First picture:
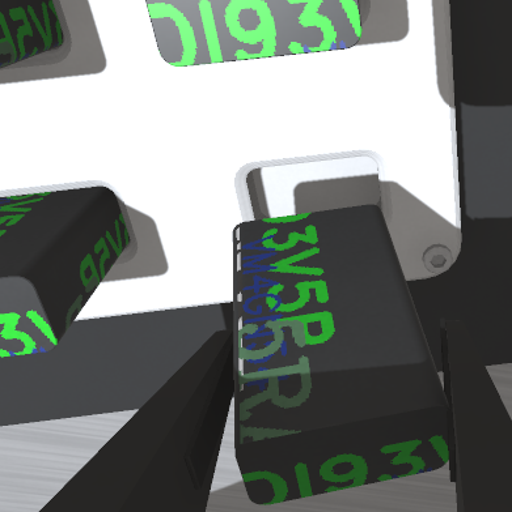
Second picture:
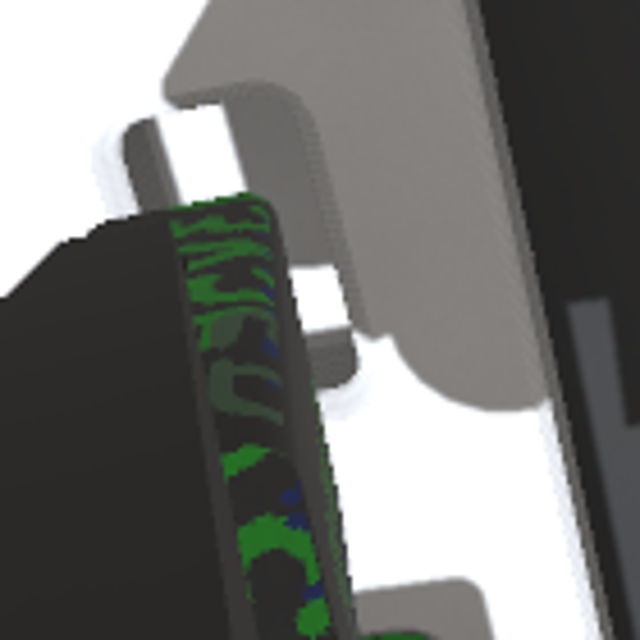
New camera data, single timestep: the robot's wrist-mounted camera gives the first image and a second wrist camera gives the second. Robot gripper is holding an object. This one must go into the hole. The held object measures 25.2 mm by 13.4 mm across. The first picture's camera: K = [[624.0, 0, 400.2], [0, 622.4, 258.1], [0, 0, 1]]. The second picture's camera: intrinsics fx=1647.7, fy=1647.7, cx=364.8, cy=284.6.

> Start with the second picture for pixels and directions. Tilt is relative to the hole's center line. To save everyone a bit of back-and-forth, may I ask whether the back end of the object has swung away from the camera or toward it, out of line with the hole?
Toward
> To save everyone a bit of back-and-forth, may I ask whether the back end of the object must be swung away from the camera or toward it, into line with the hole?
Away
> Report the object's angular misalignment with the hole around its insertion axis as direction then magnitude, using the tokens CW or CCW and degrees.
CW 2.2
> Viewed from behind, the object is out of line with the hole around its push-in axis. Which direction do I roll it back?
Counterclockwise
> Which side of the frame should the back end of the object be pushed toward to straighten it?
Left
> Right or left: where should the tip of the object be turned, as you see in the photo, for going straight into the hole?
right
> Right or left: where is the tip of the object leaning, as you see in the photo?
left
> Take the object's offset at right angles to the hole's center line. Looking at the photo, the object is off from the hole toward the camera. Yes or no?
Yes
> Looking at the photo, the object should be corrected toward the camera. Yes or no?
No
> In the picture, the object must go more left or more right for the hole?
More left
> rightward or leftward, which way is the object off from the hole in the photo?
rightward
